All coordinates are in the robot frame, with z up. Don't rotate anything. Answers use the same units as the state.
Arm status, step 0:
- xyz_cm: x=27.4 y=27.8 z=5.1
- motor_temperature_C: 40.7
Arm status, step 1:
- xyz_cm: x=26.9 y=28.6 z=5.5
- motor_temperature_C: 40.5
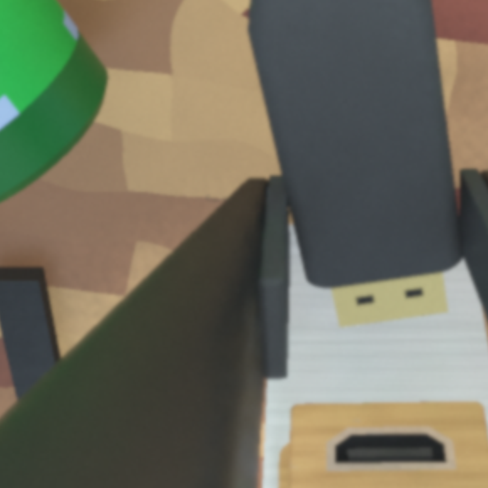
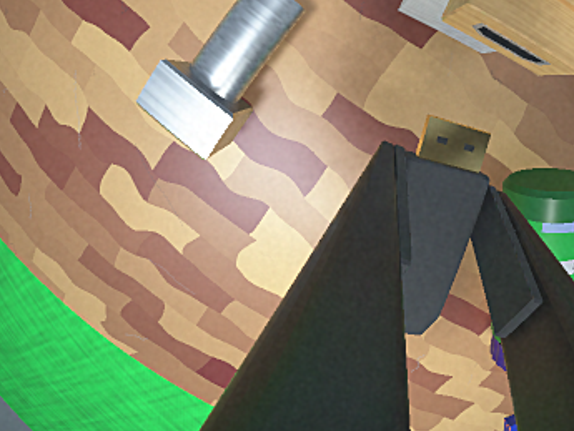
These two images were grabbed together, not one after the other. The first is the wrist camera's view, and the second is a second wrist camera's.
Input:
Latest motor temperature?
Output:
40.5 C

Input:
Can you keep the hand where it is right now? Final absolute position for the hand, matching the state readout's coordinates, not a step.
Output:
x=26.9 y=28.6 z=5.5

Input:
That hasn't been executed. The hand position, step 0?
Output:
x=27.4 y=27.8 z=5.1
